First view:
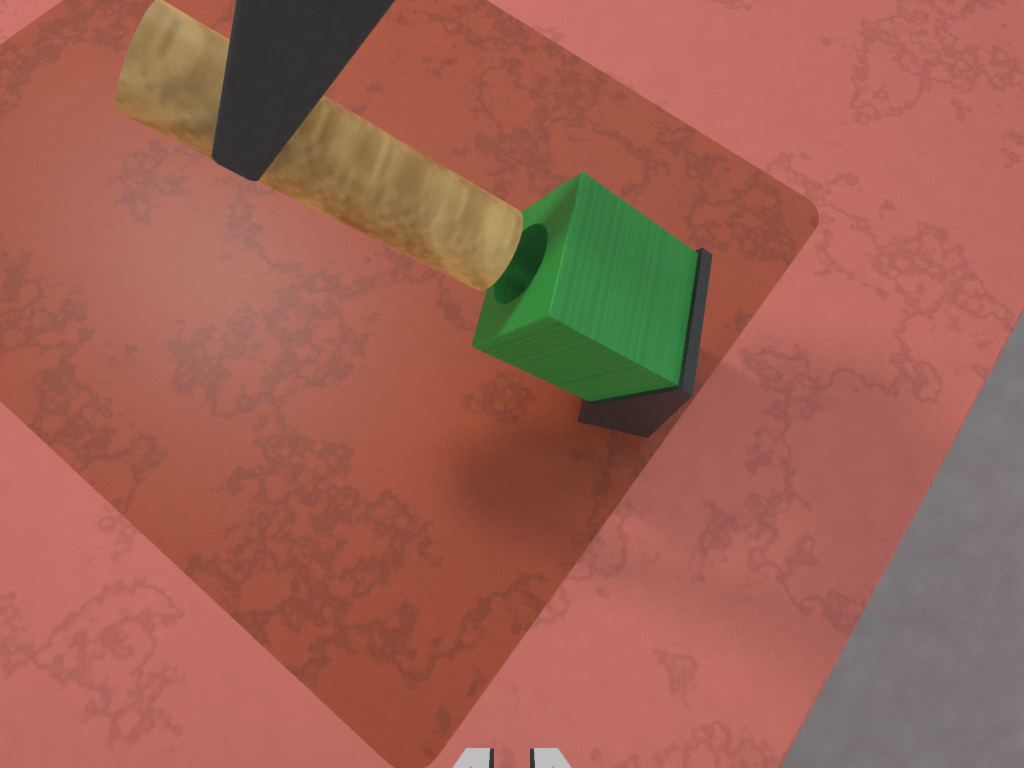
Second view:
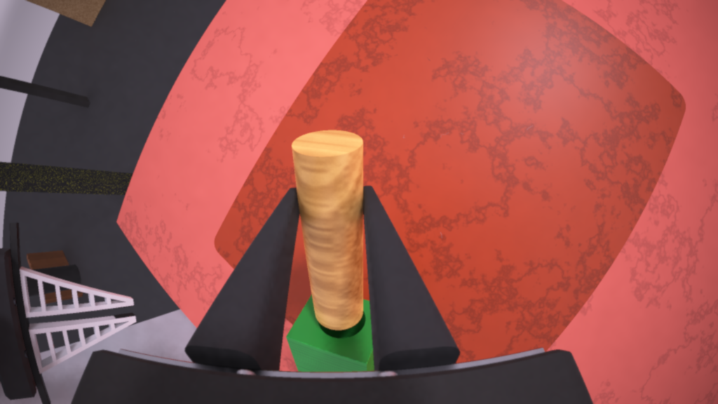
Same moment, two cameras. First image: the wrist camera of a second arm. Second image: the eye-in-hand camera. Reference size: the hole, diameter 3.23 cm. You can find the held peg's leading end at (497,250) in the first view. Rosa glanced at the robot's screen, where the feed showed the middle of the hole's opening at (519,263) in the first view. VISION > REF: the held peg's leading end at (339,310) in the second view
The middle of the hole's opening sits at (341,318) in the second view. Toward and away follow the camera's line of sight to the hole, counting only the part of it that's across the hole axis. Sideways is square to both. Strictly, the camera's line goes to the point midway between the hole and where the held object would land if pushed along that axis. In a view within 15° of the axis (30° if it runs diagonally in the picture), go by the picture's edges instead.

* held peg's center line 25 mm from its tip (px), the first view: (435,216)
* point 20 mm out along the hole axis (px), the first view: (473,237)
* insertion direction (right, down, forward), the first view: [0.80, 0.36, 0.48]
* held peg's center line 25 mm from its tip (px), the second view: (336,284)
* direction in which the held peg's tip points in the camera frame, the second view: [0.01, 0.84, 0.54]
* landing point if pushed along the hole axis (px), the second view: (339,320)
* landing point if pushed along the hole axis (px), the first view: (521,264)
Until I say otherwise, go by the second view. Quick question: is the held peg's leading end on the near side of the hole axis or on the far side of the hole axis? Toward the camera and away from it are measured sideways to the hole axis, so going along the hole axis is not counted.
near side
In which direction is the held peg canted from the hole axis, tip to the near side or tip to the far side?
near side
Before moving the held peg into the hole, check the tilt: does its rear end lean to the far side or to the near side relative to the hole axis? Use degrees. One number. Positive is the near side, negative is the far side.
-2
